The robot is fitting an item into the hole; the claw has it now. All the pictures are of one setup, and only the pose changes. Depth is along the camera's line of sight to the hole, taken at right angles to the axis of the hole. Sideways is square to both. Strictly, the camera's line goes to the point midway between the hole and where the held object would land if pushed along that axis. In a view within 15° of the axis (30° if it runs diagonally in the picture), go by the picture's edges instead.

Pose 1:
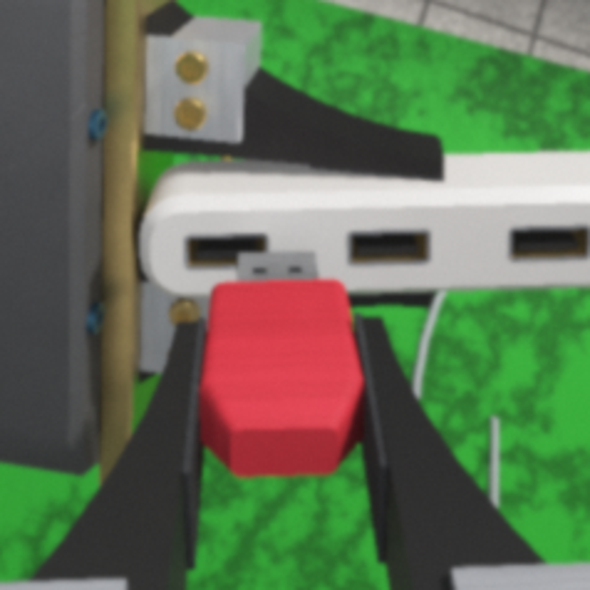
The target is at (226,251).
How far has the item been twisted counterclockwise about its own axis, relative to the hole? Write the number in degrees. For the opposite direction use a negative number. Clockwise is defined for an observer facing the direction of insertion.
0
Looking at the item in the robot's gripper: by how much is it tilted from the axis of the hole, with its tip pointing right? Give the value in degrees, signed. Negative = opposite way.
0
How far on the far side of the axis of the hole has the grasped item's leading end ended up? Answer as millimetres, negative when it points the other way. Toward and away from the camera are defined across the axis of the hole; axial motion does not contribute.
0
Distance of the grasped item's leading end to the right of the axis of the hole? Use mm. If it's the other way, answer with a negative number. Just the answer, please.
8
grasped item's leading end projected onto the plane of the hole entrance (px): (276,253)

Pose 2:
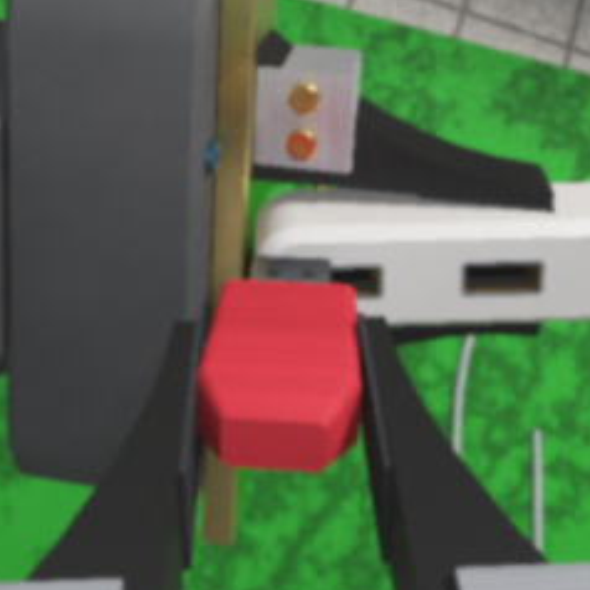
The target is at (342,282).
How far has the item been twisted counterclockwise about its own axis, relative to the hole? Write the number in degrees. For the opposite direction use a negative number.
-1
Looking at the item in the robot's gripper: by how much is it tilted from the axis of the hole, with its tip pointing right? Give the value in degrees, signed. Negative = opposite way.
5
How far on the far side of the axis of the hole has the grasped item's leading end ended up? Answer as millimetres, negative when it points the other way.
-5
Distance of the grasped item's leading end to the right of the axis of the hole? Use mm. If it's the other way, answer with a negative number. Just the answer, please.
-7
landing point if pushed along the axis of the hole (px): (291,259)

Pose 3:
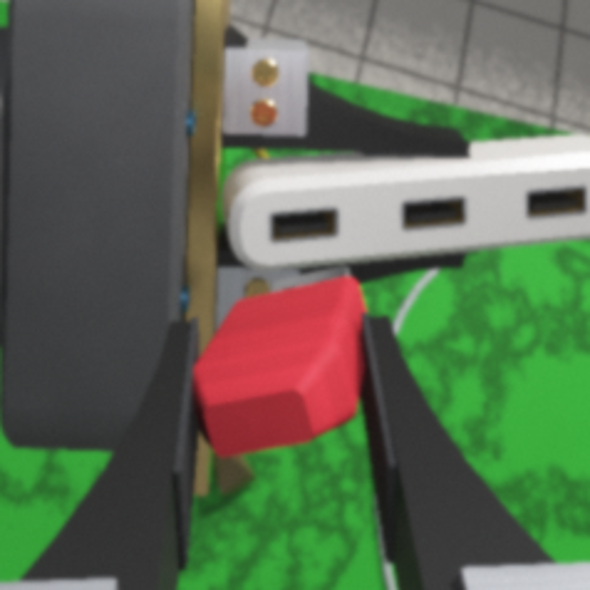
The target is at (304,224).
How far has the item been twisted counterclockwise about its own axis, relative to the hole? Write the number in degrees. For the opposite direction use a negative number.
15
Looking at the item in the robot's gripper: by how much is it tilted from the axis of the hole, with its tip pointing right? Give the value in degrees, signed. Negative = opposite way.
18
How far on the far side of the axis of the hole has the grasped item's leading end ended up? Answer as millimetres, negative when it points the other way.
-2
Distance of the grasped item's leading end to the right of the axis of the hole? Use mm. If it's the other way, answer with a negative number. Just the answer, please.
-3
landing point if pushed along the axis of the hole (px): (283,226)

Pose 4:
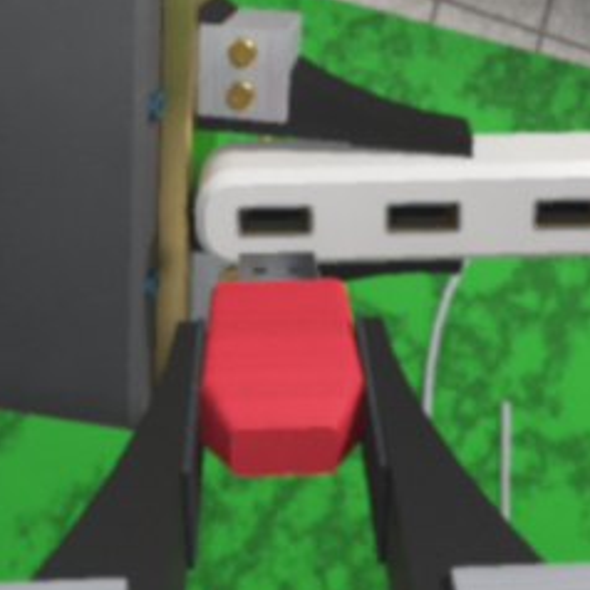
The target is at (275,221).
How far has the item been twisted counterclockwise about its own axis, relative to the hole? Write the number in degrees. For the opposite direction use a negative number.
0
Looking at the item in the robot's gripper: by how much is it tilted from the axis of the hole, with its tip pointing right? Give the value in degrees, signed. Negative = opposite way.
0
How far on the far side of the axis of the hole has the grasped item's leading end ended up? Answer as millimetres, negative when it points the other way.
0
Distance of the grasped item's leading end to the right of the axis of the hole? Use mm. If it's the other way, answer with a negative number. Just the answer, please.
0
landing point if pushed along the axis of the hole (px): (275,221)

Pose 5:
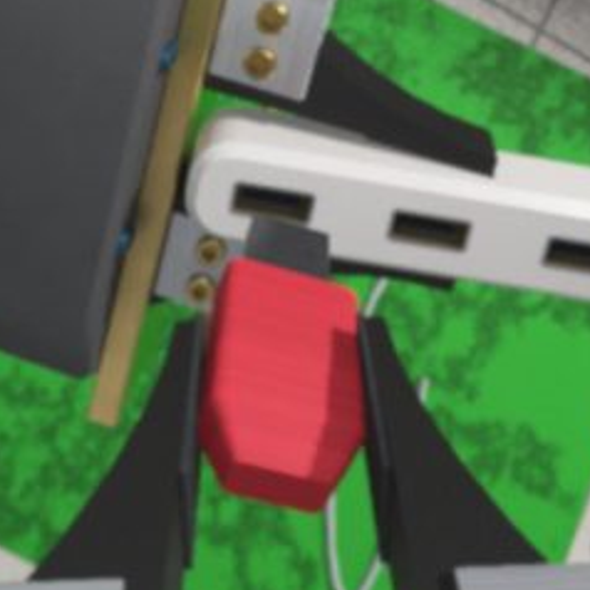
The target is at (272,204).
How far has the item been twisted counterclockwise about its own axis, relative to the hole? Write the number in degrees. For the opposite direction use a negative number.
-8
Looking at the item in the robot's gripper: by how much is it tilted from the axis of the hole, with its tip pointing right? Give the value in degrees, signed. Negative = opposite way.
2
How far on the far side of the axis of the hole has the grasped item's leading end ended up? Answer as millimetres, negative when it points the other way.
1
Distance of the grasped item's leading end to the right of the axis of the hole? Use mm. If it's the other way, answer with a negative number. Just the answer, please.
2
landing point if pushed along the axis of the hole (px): (287,210)

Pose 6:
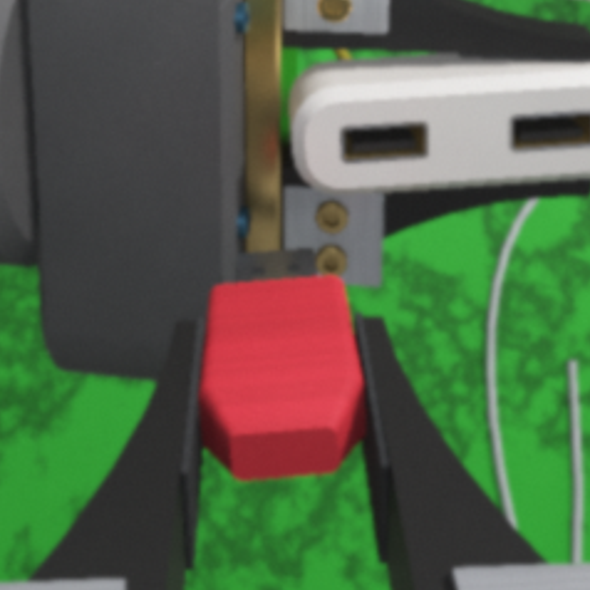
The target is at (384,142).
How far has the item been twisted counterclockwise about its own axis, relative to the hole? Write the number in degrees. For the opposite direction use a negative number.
1
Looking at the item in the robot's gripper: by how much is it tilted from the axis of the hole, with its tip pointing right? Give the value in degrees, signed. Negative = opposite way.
0
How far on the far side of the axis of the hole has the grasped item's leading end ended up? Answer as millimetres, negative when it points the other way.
16
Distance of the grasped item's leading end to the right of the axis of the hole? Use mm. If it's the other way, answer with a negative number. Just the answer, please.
-20
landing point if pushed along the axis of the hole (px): (276,260)

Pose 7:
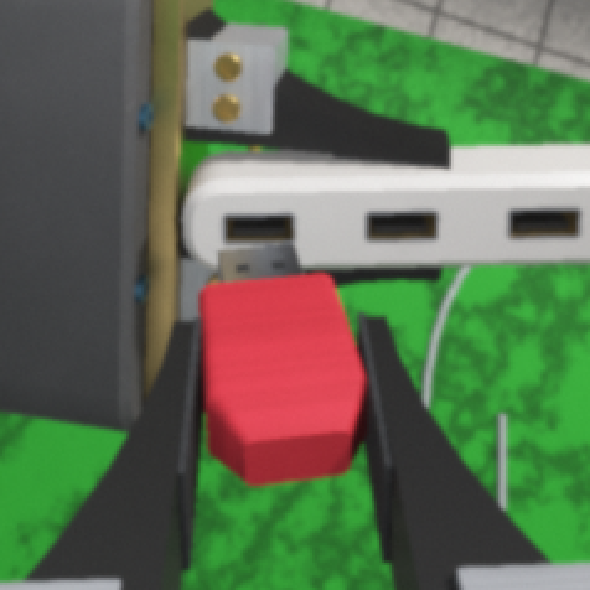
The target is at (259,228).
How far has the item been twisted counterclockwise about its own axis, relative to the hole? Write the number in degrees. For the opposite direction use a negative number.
0
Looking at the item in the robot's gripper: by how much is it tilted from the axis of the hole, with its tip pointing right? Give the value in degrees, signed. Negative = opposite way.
-8
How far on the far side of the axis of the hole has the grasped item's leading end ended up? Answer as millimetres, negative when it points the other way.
-5
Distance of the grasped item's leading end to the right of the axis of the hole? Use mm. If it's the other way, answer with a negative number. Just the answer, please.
0
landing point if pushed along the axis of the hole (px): (258,203)

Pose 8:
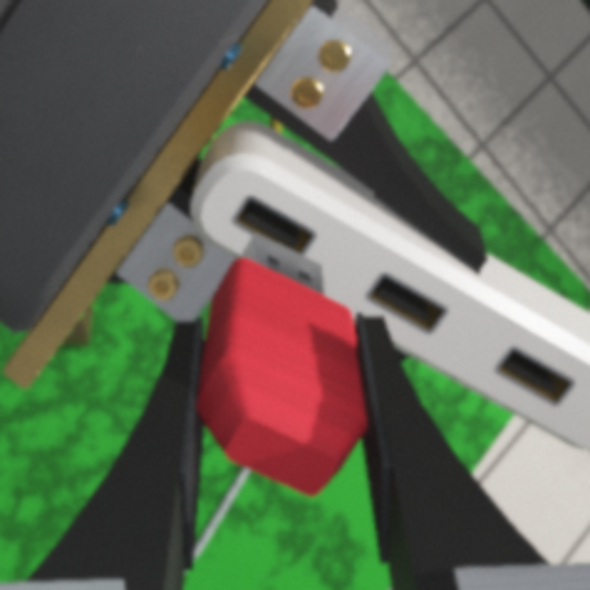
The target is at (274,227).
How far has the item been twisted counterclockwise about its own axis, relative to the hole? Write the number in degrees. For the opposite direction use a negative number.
4
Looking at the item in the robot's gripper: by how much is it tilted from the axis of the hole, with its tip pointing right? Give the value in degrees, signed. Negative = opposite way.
0
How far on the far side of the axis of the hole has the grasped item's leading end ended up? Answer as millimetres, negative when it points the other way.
1
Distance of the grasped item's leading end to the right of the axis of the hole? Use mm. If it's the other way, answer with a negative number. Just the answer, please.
1
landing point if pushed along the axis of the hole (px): (281,236)
